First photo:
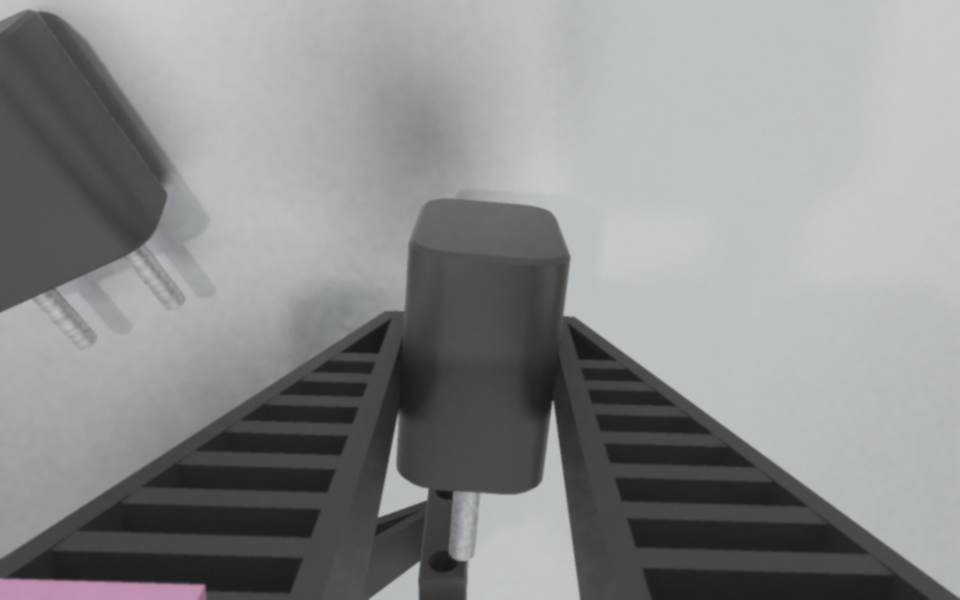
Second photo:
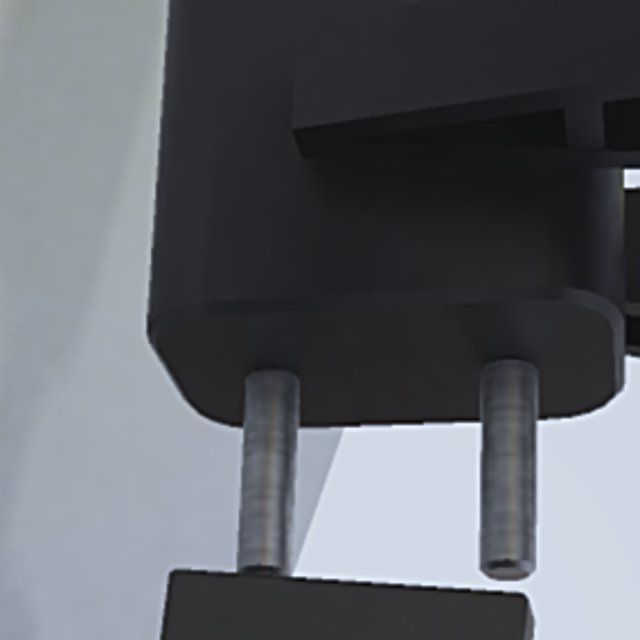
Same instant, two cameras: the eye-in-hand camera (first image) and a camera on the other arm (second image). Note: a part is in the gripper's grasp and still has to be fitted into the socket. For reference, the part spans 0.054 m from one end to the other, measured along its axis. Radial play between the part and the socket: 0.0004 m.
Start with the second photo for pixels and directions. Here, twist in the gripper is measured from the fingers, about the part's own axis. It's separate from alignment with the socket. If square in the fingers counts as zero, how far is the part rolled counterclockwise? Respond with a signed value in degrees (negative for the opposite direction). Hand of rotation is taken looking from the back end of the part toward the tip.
0
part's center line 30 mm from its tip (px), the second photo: (394, 226)
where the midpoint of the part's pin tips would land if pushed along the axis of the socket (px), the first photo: (462, 530)

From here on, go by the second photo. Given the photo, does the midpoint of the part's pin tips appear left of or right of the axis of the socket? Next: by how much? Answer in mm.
right, 2 mm

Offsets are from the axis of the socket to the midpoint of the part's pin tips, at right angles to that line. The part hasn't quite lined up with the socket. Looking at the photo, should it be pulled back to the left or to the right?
It should be pulled back to the left.
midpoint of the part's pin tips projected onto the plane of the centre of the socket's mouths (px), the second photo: (381, 603)
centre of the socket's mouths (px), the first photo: (446, 524)
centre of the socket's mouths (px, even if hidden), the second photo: (353, 592)
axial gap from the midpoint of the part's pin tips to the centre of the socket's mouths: 2 mm
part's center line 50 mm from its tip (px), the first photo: (487, 250)
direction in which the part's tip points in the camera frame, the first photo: [-0.08, 0.94, 0.32]
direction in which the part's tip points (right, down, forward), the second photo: [-0.03, 0.96, -0.26]
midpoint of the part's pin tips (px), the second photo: (384, 577)

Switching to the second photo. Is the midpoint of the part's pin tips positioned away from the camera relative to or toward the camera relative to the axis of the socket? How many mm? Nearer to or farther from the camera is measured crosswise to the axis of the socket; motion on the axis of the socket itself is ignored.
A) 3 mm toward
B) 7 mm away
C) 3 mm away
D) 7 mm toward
C

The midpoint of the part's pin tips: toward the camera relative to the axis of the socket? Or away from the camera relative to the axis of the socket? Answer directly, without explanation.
away

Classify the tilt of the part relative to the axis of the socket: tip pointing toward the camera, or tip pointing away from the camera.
toward

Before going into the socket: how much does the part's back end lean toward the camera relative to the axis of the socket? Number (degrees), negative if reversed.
-4

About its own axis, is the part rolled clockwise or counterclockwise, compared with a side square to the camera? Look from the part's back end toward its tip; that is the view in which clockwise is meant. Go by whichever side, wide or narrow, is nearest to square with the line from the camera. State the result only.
clockwise
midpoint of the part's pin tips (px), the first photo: (463, 521)
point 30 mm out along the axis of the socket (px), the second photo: (396, 221)

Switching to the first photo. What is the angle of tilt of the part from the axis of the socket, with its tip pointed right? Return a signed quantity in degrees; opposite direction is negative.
-4

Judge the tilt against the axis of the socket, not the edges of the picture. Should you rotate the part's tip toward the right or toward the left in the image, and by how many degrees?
Toward the right, 4°
